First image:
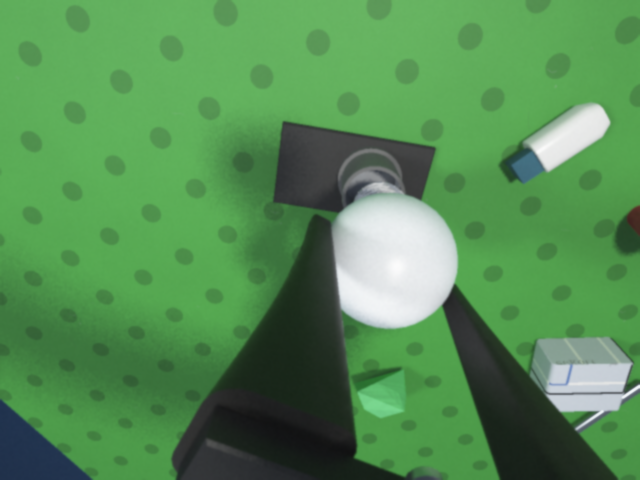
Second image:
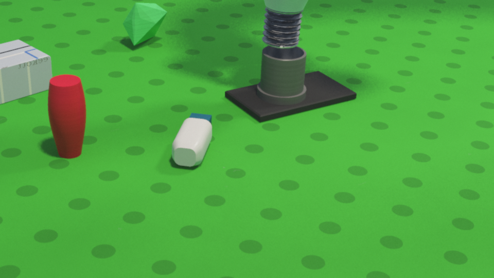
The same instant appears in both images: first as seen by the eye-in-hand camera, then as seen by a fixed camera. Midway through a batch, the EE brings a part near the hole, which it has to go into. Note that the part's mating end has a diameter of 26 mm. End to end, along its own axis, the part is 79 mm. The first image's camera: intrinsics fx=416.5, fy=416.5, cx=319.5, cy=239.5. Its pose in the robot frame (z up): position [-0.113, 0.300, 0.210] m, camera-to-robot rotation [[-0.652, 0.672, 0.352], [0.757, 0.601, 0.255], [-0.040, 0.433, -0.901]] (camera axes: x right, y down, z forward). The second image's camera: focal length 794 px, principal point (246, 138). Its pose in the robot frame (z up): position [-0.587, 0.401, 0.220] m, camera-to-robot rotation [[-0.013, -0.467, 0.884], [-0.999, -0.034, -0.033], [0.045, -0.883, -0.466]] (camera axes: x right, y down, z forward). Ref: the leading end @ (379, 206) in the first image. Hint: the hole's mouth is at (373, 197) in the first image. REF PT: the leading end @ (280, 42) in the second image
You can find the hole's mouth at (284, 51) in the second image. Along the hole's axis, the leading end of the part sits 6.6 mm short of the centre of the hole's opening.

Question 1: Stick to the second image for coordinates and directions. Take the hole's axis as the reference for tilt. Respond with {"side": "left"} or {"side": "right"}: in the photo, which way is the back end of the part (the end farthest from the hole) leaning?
{"side": "right"}
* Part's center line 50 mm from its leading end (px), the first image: (386, 253)
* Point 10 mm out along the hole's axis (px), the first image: (375, 204)
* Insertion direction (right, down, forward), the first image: [0.04, -0.43, 0.90]
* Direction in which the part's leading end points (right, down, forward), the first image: [0.08, -0.41, 0.91]
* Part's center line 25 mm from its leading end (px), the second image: (284, 7)
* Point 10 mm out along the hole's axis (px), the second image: (285, 38)
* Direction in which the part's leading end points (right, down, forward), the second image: [-0.09, 0.89, 0.46]
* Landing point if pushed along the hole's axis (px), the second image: (279, 51)
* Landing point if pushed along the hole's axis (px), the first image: (378, 201)
